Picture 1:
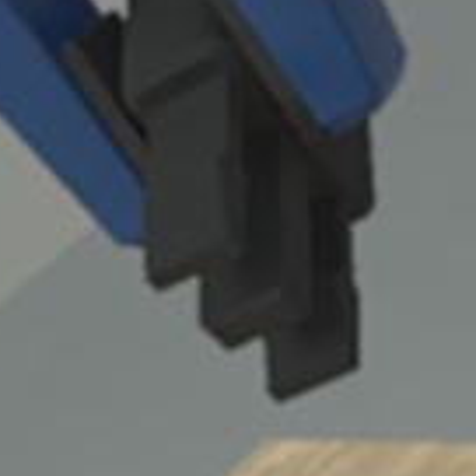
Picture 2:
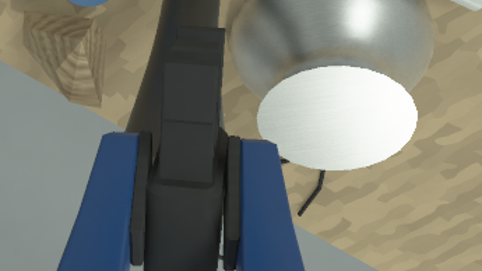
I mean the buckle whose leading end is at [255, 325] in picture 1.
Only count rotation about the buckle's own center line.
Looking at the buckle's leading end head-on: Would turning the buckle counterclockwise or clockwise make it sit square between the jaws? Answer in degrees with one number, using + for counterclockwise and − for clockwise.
+4
